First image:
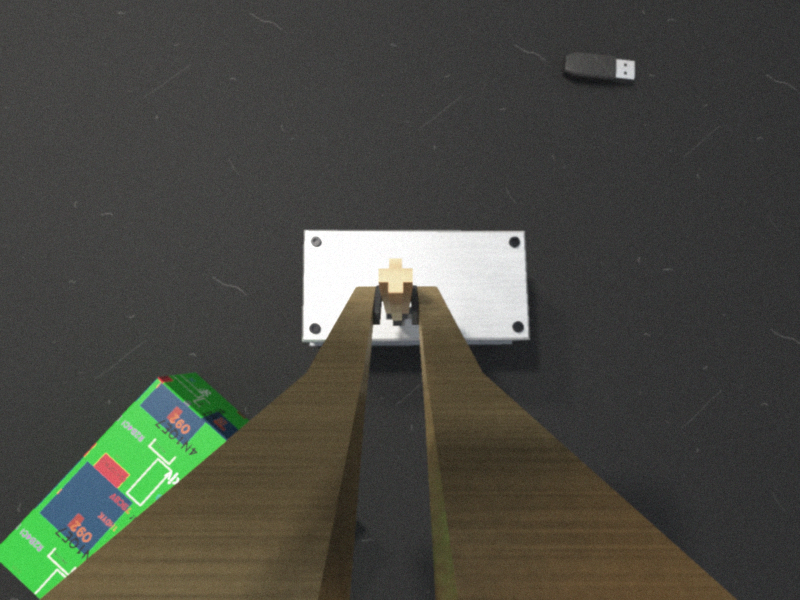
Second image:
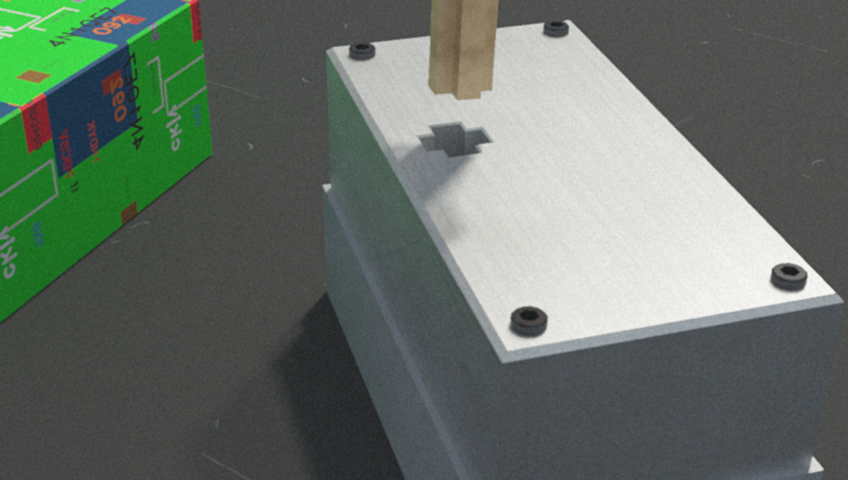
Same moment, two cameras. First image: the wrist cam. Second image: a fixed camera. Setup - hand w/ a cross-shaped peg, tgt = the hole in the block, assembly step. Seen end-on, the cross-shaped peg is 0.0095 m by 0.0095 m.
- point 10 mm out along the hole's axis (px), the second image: (455, 82)
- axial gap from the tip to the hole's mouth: 0.008 m
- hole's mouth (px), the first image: (399, 313)
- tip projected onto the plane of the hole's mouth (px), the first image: (396, 310)
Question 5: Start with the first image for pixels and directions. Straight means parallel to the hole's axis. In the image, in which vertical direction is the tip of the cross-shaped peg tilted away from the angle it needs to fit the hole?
Down
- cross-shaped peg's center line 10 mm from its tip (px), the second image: (463, 28)
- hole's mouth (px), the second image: (454, 138)
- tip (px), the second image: (460, 88)
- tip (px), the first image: (397, 308)
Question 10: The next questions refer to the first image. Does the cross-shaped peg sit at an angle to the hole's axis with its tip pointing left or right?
right
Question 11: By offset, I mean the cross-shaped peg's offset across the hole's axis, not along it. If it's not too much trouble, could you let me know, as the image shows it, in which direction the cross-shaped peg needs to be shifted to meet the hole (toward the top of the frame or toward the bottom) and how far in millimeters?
Toward the bottom of the frame, 1 mm
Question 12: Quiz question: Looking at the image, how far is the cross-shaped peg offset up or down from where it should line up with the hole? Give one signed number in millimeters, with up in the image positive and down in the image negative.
+1 mm
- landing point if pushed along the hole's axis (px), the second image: (458, 134)
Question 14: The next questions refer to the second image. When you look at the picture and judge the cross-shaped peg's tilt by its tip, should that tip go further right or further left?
The tip should go further right.
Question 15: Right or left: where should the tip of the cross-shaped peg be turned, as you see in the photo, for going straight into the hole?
right
